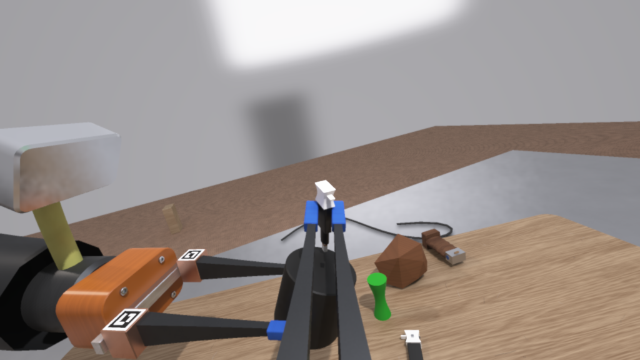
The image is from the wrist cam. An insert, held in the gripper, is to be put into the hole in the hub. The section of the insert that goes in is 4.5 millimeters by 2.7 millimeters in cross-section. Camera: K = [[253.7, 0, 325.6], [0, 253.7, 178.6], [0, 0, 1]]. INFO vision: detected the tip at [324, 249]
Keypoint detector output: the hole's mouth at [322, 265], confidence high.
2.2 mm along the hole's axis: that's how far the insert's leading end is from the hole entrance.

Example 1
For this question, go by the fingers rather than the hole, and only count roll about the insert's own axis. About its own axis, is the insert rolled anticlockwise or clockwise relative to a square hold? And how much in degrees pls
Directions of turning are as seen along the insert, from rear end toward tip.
Hard to tell from this view: probably between 4 deg clockwise and 52 deg anticlockwise. A closer look or another angle would help.
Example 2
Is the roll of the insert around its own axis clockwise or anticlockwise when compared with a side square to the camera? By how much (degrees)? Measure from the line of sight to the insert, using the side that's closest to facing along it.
Hard to tell from this view: somewhere between 12 deg clockwise and 43 deg anticlockwise. I'd look again from closer, or from another side.
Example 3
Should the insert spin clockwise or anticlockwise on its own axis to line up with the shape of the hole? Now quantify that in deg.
Hard to tell from this view: somewhere between 49 deg clockwise and 7 deg anticlockwise. A closer look or another angle would help.
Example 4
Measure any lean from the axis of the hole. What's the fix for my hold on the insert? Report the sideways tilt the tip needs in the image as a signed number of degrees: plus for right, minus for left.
-11°
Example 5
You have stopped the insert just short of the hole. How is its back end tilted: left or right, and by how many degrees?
Left, 11°
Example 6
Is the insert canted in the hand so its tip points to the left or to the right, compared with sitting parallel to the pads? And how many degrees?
0 deg
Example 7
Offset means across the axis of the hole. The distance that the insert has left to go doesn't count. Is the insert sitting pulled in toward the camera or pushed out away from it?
Pushed out away from the camera, 14.9 mm.
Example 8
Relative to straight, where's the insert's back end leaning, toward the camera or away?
It's leaning toward the camera.
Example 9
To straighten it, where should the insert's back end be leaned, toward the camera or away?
It should be leaned away from the camera.
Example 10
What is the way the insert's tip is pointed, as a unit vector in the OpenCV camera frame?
[-0.01, 0.88, 0.47]
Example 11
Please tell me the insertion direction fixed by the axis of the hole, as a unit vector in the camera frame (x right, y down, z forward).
[-0.23, 0.93, 0.29]
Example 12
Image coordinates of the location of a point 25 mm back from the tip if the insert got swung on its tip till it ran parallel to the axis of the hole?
[333, 218]
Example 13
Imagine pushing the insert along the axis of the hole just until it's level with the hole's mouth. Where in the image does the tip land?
[323, 252]
